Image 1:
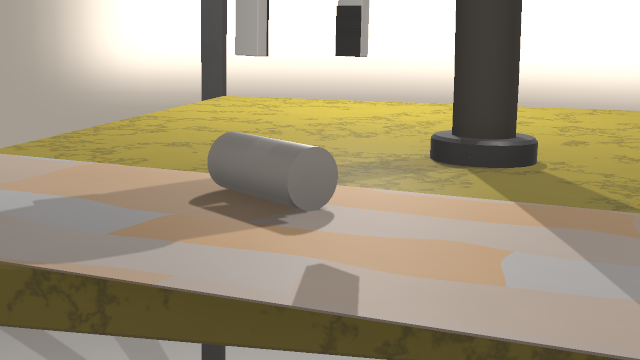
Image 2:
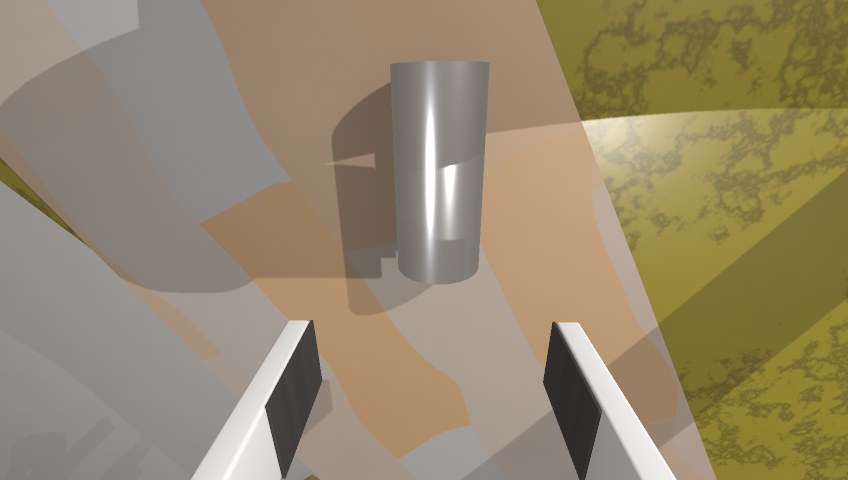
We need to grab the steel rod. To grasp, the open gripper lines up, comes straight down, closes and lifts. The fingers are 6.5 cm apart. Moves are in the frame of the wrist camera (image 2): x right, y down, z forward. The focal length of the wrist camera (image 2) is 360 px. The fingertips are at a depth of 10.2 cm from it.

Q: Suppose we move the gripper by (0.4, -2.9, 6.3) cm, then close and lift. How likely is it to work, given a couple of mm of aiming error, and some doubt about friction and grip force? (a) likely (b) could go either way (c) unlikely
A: b
